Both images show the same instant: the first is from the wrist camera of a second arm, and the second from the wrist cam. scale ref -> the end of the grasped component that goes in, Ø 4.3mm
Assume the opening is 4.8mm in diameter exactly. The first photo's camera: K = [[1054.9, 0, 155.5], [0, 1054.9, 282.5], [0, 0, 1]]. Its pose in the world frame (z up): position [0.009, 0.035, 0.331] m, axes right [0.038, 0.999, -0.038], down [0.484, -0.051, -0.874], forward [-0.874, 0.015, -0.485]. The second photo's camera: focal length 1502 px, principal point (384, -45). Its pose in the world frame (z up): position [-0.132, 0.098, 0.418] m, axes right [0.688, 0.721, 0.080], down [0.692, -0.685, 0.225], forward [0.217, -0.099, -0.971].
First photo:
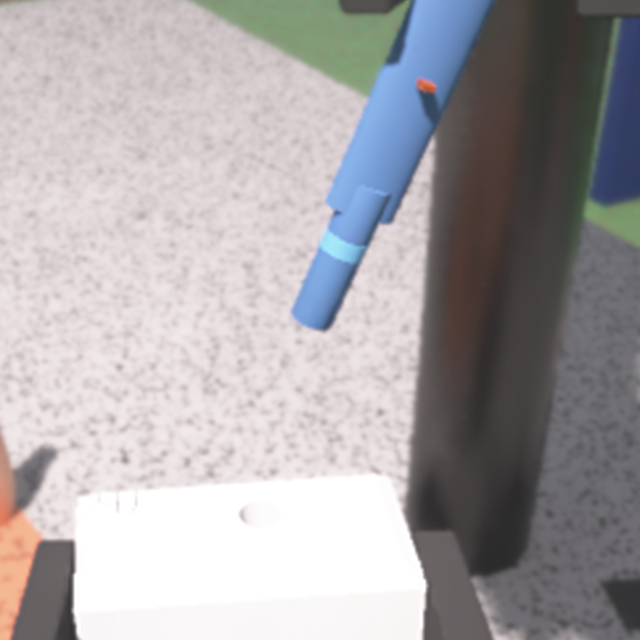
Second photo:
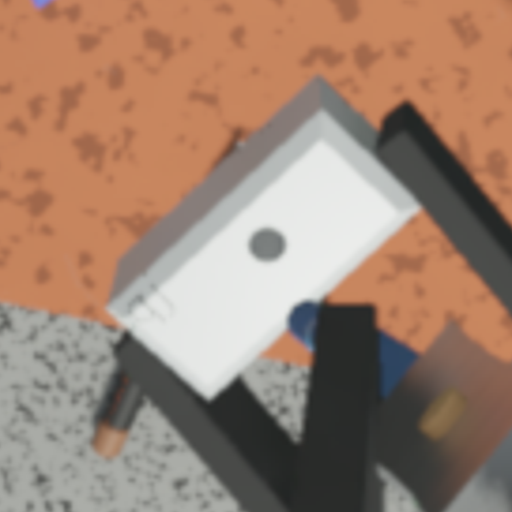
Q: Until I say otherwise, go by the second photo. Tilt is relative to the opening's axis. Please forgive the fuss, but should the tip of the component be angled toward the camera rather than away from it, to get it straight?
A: Yes
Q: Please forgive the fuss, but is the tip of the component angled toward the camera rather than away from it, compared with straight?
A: No
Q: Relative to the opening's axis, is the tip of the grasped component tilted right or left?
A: Left
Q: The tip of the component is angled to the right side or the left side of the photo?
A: It is angled to the left side.
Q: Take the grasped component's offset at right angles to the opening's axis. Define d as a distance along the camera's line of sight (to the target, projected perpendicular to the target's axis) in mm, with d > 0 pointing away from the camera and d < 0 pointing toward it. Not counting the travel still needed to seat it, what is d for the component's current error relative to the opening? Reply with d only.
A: -3.1
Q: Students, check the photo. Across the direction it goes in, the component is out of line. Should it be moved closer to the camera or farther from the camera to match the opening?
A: Farther
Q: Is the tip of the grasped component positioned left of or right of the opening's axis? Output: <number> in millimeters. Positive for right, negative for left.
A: 4.1
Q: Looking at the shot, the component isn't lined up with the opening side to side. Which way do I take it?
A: Left
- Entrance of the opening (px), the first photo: (259, 514)
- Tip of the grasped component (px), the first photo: (310, 319)
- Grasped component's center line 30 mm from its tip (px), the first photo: (442, 25)
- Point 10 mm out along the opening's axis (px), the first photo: (259, 440)
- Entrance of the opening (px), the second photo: (267, 245)
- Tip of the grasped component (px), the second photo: (305, 319)
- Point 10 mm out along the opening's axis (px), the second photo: (266, 282)
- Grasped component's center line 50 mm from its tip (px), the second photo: (491, 456)
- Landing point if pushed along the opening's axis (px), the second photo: (302, 220)
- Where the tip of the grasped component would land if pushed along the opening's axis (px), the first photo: (307, 515)
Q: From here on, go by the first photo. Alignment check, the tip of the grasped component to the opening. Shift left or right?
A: Left
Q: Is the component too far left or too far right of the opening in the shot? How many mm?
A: Right, 5.1 mm
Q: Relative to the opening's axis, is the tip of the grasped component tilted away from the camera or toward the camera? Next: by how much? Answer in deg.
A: Toward, 4 degrees
